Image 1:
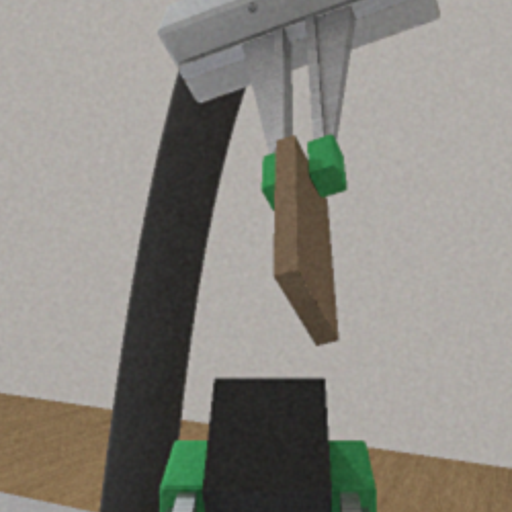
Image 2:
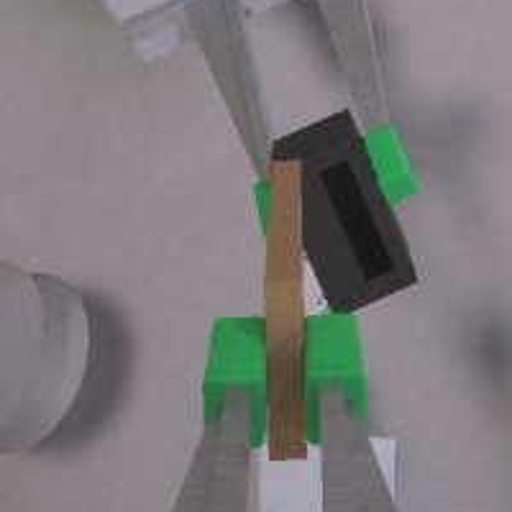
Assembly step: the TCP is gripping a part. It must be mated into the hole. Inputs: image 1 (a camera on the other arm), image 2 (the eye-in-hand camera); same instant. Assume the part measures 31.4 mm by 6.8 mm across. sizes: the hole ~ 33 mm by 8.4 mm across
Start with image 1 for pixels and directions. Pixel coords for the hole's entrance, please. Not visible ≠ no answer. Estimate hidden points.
(255, 430)
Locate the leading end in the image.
(307, 310)
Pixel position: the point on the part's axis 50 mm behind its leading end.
(303, 184)
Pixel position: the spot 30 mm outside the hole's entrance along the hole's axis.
(260, 327)
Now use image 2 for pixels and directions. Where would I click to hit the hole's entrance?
(356, 222)
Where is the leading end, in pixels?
(288, 223)
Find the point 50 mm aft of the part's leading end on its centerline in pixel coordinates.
(285, 346)
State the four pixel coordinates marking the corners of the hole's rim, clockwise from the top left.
(319, 174), (346, 162), (394, 270), (366, 282)
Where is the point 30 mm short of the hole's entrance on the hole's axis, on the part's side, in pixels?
(366, 279)
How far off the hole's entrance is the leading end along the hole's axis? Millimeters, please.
22.7 mm
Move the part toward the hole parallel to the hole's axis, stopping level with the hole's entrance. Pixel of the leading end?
(289, 185)
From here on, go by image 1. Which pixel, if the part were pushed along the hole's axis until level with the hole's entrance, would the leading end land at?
(310, 390)
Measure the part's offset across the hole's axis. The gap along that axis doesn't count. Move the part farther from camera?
Yes
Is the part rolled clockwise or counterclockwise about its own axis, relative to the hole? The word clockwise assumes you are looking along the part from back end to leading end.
clockwise
